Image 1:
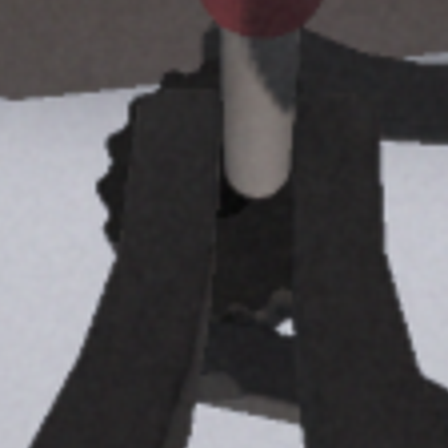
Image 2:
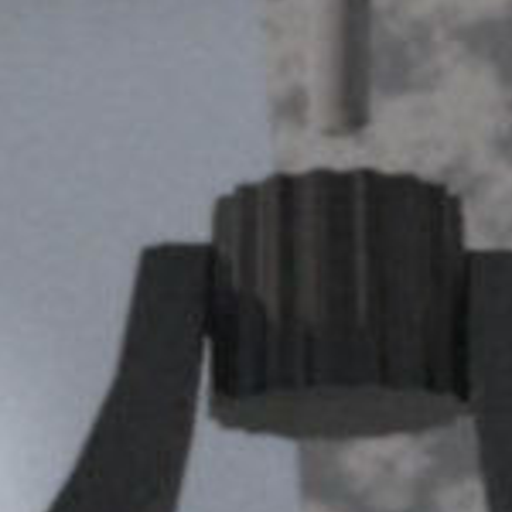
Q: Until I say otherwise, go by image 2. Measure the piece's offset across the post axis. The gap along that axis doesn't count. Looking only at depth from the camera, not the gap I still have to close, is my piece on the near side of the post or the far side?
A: It's on the far side.

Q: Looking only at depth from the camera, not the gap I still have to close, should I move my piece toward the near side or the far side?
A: Toward the near side.

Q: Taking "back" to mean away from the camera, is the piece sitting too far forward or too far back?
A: too far back

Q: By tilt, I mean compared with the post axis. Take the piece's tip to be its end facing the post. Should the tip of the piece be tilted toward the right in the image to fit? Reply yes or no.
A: yes

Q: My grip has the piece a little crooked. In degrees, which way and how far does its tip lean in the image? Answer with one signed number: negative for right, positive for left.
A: 2°

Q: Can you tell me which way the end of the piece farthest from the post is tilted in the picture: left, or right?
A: Right

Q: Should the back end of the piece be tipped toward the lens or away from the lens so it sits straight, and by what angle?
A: Away from the lens, 3°

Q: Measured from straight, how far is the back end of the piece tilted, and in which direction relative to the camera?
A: 3°, toward the camera
